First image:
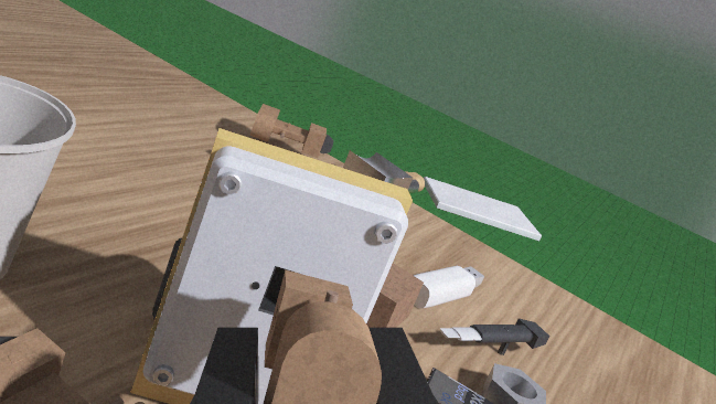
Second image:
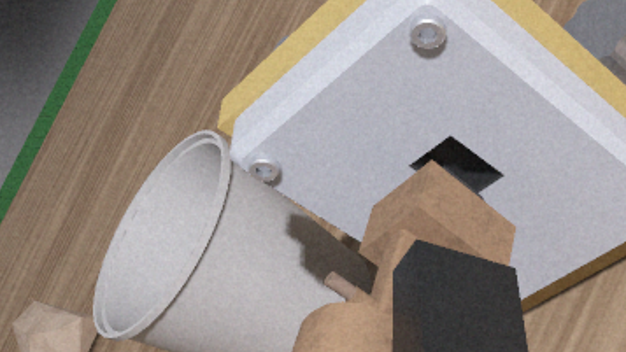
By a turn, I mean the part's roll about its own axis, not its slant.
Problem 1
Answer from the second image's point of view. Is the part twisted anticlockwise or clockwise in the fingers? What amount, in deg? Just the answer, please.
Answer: 15° clockwise
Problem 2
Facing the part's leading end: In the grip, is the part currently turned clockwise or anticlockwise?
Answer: anticlockwise
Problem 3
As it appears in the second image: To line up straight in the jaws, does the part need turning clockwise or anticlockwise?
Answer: anticlockwise
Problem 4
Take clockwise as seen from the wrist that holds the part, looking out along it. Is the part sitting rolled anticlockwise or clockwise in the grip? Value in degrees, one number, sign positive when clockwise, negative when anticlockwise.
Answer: 15
